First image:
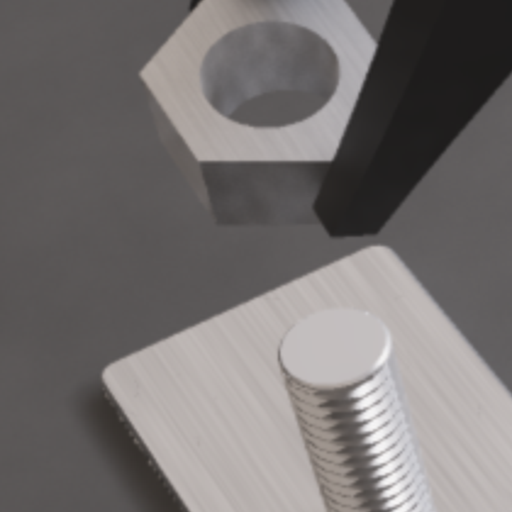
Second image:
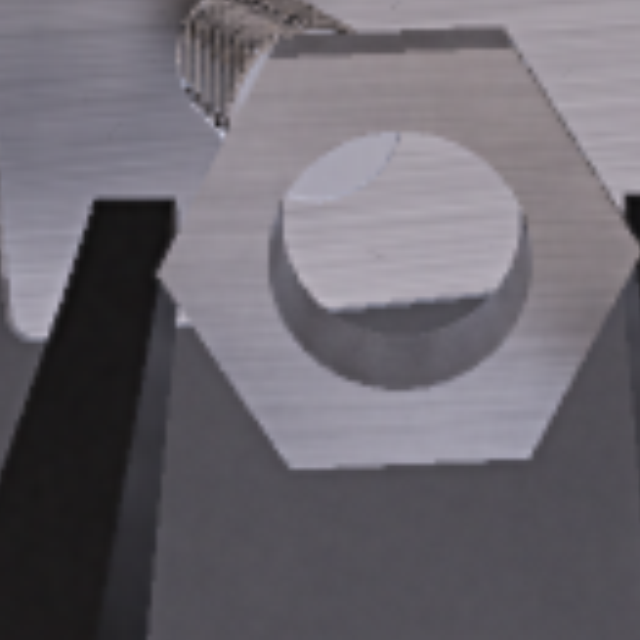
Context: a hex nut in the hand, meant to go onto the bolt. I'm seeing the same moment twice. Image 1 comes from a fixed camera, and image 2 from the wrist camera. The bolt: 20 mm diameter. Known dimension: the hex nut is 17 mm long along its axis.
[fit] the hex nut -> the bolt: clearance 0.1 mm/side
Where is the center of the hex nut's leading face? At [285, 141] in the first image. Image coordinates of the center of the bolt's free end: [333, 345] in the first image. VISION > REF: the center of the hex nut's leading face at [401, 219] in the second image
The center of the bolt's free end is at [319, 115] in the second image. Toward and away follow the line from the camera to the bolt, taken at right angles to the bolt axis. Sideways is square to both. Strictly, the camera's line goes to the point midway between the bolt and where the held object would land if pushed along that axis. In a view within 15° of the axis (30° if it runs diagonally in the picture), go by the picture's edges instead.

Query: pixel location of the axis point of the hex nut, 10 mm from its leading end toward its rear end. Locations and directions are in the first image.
[276, 102]
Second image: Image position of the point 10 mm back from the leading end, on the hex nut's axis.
[400, 243]
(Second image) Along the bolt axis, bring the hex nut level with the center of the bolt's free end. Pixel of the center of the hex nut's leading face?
[303, 127]
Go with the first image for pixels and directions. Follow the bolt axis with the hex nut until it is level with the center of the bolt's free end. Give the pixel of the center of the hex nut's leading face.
[344, 348]
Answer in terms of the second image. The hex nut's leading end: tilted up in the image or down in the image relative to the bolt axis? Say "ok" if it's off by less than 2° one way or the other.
ok
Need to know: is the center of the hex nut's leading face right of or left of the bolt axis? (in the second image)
Left
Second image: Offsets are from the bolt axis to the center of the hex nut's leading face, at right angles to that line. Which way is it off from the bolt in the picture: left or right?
Left
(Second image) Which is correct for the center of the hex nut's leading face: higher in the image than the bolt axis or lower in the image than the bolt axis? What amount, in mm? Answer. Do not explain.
1.3 mm lower
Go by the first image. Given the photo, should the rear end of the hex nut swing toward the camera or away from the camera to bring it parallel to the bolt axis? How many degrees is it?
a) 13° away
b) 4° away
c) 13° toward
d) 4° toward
a
